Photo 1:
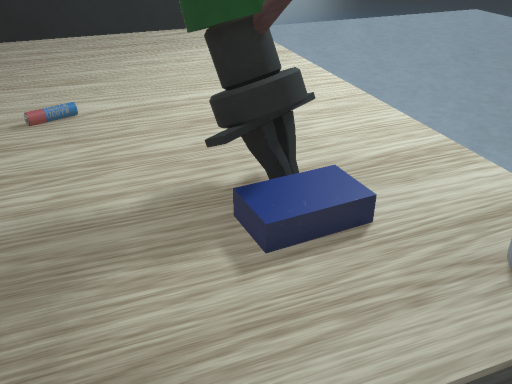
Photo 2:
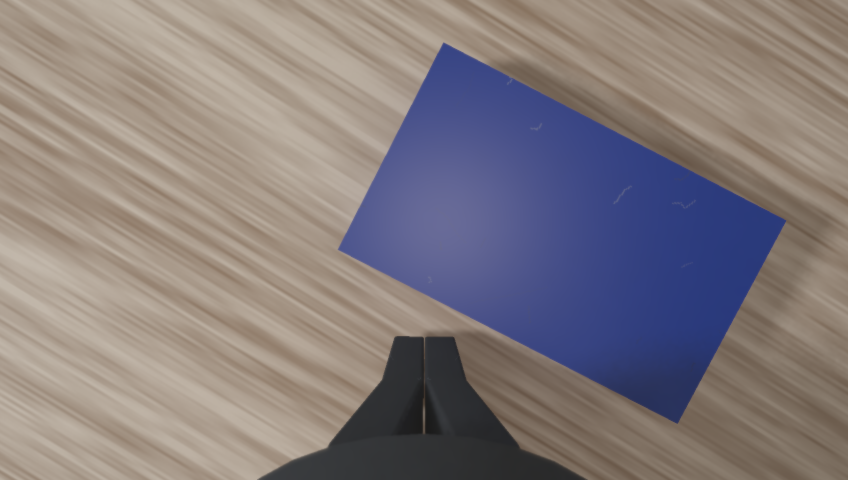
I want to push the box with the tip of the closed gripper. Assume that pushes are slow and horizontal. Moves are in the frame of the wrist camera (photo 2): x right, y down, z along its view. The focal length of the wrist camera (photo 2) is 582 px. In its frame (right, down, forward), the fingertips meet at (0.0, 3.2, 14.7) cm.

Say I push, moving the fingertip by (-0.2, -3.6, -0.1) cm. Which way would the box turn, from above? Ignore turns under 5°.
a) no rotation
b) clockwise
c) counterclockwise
b

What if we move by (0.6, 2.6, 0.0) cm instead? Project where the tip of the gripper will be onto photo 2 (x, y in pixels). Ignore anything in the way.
(448, 470)

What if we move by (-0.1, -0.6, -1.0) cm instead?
(420, 348)
